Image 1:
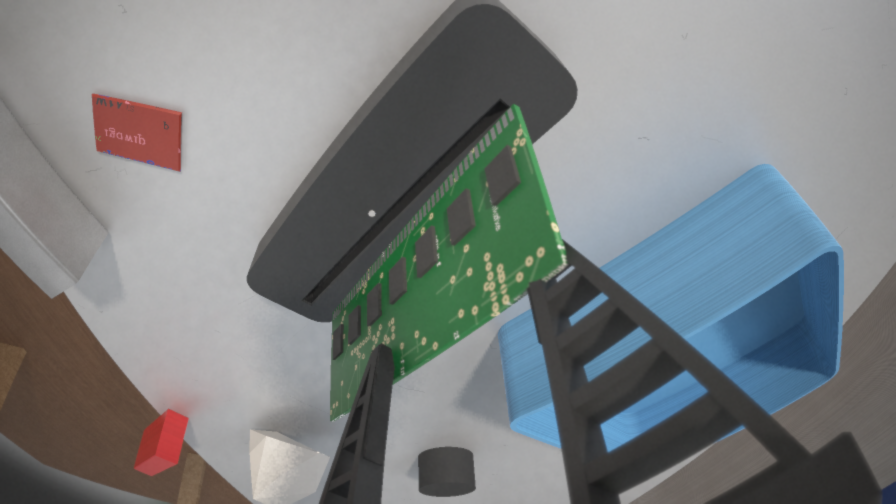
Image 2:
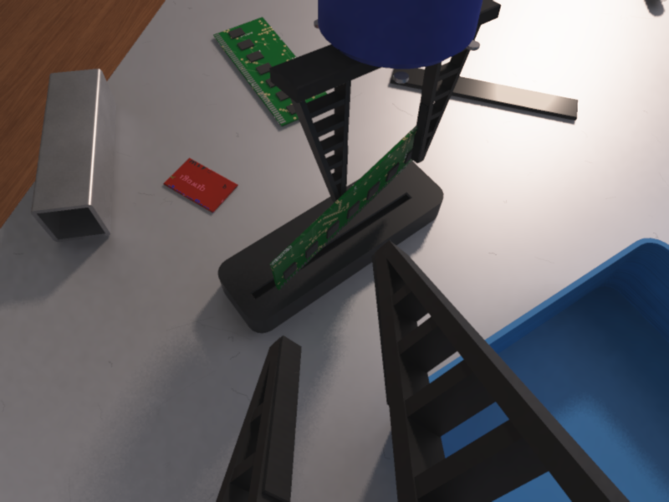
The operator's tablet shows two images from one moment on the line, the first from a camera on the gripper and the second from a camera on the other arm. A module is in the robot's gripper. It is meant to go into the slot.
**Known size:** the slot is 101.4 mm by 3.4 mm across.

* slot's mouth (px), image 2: (335,242)
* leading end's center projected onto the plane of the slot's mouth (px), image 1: (401,204)
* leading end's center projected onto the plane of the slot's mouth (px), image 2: (347,234)
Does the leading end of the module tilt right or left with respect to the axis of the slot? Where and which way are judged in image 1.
left
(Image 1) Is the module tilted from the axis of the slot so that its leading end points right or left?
left
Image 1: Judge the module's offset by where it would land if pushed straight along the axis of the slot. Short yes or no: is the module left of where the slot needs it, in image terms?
No
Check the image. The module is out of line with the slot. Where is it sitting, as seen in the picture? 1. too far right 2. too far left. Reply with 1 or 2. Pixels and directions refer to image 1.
1
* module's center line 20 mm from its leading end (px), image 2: (351,204)
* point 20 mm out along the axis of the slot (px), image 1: (381,268)
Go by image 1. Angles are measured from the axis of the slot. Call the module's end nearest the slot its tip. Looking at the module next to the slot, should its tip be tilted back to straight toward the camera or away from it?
Its tip should be tilted back away from the camera.
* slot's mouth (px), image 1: (385,221)
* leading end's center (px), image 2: (349,220)
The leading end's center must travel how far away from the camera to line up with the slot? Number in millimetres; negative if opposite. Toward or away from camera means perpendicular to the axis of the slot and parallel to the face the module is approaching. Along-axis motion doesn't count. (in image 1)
+6.8
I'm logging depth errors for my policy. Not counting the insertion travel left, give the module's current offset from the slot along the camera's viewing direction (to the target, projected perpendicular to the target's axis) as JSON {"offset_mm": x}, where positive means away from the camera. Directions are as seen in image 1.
{"offset_mm": -6.8}
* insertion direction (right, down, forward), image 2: [-0.02, 0.50, 0.87]
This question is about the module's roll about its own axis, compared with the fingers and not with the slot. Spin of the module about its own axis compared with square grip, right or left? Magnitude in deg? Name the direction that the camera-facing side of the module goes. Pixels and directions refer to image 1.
11 degrees left
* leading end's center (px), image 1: (400,235)
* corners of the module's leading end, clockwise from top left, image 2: (280,284), (409,159), (411,161), (282,286)
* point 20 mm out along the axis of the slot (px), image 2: (336,221)
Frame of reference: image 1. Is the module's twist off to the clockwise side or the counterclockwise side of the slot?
counterclockwise
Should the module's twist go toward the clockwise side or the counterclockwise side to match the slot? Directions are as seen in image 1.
clockwise
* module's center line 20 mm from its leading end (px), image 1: (402,299)
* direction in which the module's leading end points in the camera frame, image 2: [-0.03, 0.32, 0.95]
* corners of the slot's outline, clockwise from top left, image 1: (497,103), (506,111), (312,303), (304,299)
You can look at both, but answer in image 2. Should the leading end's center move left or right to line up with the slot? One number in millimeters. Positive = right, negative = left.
-6.1
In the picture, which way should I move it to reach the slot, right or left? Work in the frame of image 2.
left
